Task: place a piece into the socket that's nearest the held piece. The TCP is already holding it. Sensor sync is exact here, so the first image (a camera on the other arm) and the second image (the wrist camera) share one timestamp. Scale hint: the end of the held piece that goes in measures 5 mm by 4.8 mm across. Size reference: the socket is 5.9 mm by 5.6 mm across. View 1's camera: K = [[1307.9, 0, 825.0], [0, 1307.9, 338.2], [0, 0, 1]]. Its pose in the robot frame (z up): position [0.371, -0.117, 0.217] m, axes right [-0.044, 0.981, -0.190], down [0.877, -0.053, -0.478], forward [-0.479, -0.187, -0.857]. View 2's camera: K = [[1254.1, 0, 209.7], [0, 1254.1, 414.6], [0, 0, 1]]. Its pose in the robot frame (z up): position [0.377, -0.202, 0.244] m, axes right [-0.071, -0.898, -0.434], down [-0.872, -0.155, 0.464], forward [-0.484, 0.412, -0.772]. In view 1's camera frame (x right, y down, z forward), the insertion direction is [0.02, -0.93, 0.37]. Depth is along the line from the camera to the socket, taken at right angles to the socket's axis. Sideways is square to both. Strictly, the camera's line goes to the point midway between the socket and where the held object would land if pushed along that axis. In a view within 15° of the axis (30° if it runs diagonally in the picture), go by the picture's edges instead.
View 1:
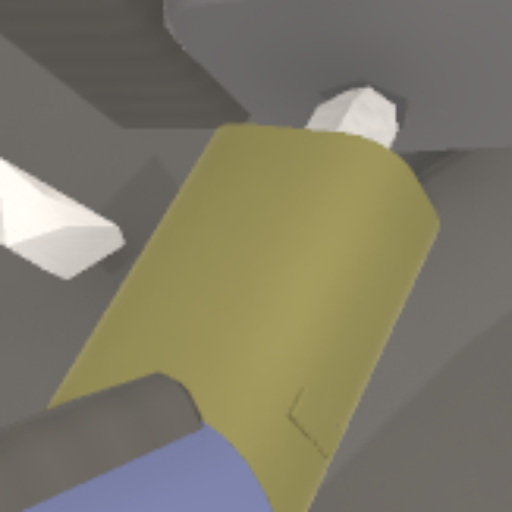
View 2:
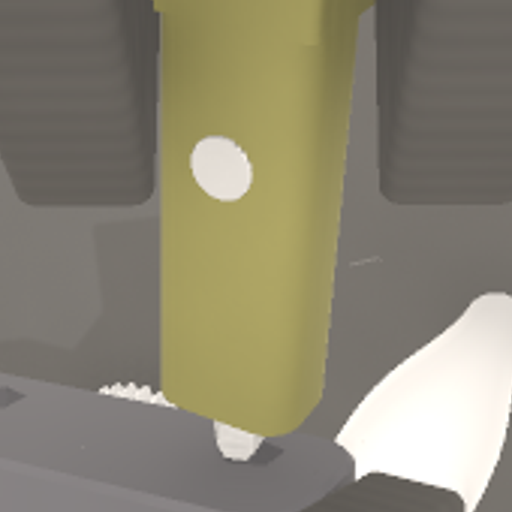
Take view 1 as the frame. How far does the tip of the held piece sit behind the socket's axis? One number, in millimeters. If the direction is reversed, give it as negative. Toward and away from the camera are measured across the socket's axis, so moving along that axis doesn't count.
-1.2

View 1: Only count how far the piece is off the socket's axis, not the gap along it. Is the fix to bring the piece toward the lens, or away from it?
Away from the lens, 1.2 mm.

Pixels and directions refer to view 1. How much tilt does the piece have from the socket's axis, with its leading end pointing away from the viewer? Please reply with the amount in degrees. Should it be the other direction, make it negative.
+5.8

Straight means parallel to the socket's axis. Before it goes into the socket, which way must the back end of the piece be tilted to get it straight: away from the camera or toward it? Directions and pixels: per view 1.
The back end must be tilted 5.8° away from the camera.

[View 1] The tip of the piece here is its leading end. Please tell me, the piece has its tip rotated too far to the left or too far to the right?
Too far to the right.

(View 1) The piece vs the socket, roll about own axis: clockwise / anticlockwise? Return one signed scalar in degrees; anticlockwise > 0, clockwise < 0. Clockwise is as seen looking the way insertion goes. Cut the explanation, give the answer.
+0.6
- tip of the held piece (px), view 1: [371, 103]
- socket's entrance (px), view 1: [369, 105]
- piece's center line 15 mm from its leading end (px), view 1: [267, 297]
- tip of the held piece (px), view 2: [238, 449]
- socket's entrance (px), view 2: [251, 452]
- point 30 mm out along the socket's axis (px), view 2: [249, 108]
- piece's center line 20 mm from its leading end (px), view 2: [248, 252]
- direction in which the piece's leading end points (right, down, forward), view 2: [-0.02, 0.79, 0.61]
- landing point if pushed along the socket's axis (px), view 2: [238, 455]
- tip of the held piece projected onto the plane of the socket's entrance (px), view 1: [372, 96]
